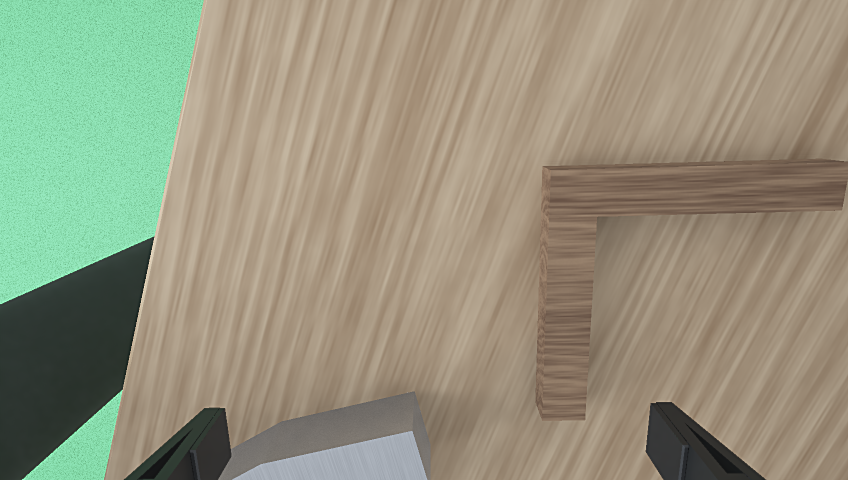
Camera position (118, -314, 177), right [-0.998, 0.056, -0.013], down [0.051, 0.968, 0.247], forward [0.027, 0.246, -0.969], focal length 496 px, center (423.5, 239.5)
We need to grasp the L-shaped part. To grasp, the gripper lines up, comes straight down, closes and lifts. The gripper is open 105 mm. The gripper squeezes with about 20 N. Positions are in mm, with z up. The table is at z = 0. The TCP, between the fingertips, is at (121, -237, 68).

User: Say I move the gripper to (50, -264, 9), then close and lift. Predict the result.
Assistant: It's held firmly, and lifts cleanly.

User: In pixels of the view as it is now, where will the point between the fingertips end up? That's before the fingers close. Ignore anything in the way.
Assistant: (632, 247)

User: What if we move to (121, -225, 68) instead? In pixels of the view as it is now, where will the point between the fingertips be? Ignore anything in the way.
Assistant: (438, 468)

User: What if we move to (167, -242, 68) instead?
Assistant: (252, 419)

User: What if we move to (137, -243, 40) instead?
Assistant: (382, 356)
